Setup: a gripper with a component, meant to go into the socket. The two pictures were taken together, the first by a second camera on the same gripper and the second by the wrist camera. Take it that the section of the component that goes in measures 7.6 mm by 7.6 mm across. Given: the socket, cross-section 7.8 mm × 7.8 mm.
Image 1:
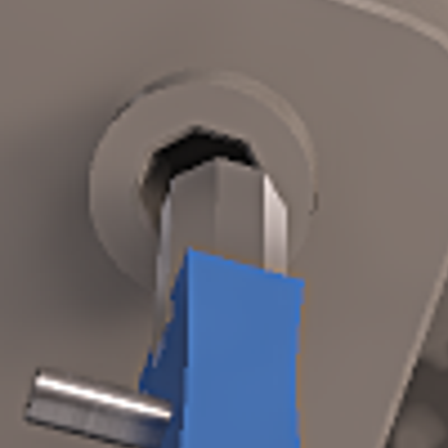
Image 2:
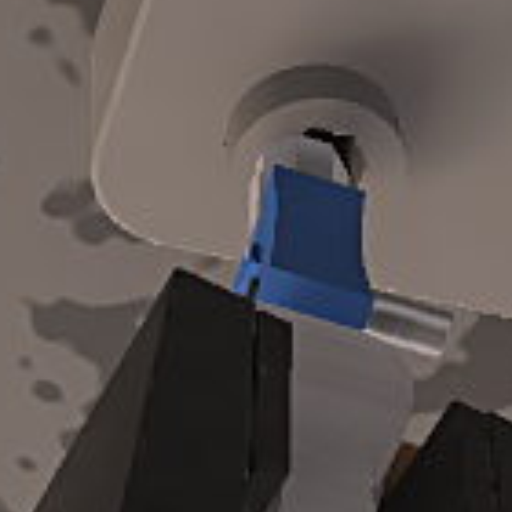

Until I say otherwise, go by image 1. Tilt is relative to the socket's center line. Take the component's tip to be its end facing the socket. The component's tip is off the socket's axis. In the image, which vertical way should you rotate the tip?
Down

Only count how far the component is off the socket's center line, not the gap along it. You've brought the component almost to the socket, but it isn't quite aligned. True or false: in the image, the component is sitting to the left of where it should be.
False

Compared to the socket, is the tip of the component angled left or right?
Left.
